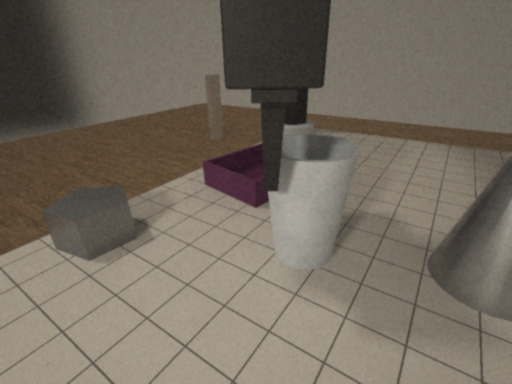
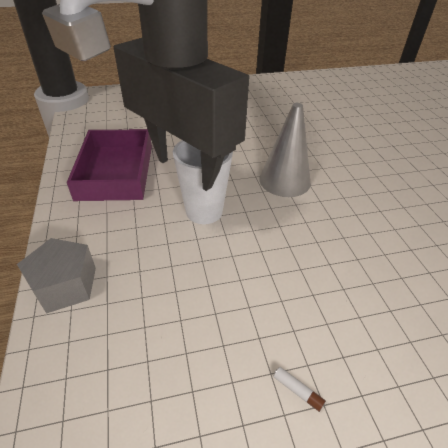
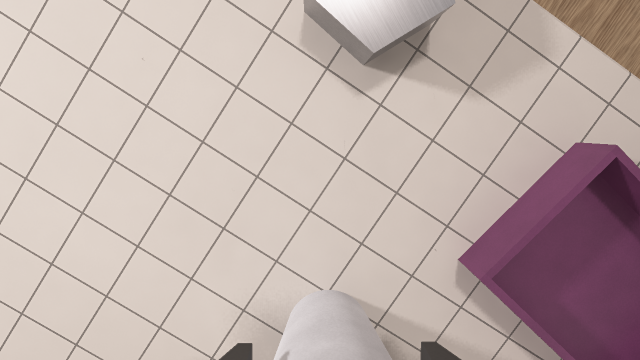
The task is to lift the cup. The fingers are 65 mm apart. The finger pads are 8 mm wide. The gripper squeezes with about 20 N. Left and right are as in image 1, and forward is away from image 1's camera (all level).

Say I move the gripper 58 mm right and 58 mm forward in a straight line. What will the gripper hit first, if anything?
The cup
